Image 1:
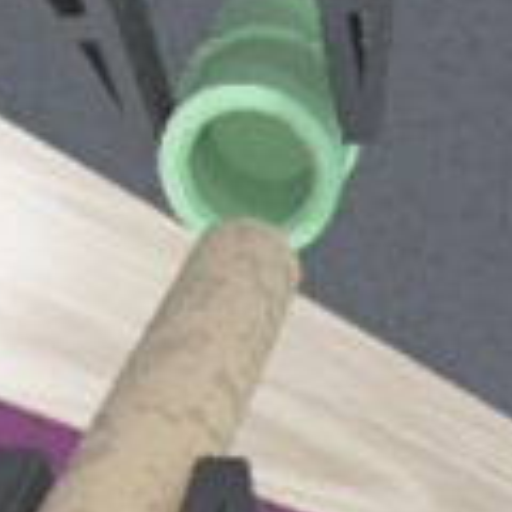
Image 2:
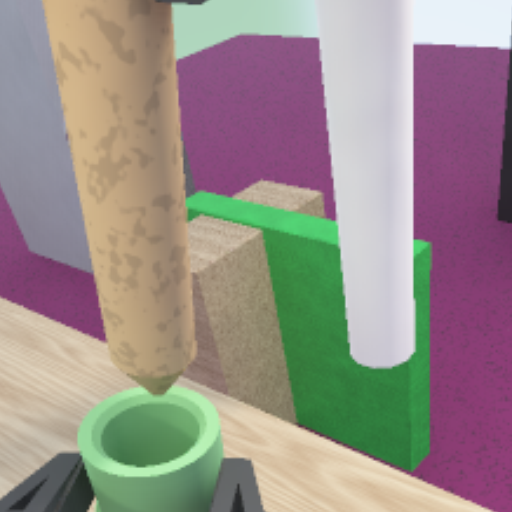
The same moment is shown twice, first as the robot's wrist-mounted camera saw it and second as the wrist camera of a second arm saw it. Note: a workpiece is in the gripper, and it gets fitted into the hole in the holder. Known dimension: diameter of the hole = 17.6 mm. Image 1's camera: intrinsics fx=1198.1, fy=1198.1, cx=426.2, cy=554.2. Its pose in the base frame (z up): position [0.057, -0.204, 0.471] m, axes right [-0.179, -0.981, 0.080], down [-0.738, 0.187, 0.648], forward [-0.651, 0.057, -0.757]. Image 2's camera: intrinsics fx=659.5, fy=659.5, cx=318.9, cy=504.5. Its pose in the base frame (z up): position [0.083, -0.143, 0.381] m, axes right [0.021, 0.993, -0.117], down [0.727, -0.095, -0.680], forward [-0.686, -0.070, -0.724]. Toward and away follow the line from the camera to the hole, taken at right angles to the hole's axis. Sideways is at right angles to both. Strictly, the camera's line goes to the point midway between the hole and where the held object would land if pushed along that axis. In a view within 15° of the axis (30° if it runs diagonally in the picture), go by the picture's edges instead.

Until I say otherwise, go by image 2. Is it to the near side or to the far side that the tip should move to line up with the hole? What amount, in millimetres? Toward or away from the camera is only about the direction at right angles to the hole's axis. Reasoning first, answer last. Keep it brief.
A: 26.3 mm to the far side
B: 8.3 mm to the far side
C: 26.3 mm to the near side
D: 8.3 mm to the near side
Image 2: tip at (158, 391), hole at (149, 427)
Image 1: tip at (261, 238), hole at (249, 174)
Let g be the gap along the axis, d the offset away from image 2's camera, and s the offset to the right in image 2
s ≈ 3.0 mm
In image 2 it looks 6.3 mm out along the axis: 0.77 g + 0.63 d - 0.01 s = 6.3
In image 1 it looks 4.6 mm across the axis (right is positive): 0.78 d - 0.63 s = 4.6
Solving: g = 1.4 mm, d = 8.3 mm
Answer: D
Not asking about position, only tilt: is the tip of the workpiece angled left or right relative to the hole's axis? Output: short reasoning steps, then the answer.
Tip at (158, 391)
50 mm back along its center line: (119, 85)
If it were straight, that would be at (93, 81)
The difference has a component of 24.5 px right
At about 7.9 px/mm, that's 24.5 / 7.9 = 3.1 mm
Its back end leans asin(3.1 / 50) = 4° that way, so its tip points left
Answer: Left
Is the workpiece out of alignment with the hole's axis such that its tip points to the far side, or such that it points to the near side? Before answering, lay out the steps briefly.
Tip at (158, 391)
50 mm back along its center line: (119, 85)
If it were straight, that would be at (93, 81)
The difference has a component of 4.8 px to the near side
At about 2.35 px/mm, that's 4.8 / 2.35 = 2.0 mm
Its back end leans asin(2.0 / 50) = 2° that way, so its tip points to the far side
Answer: Far side
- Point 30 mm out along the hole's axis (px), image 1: (210, 280)
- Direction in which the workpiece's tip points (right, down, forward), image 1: [0.12, -0.65, 0.75]
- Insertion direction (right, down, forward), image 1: [0.05, -0.66, 0.75]
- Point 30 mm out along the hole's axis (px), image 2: (112, 269)
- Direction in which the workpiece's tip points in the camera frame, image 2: [-0.08, 0.66, 0.75]
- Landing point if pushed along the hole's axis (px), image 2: (159, 396)
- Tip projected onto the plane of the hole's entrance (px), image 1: (262, 233)
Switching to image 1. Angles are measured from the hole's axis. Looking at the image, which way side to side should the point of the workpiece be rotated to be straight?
Left
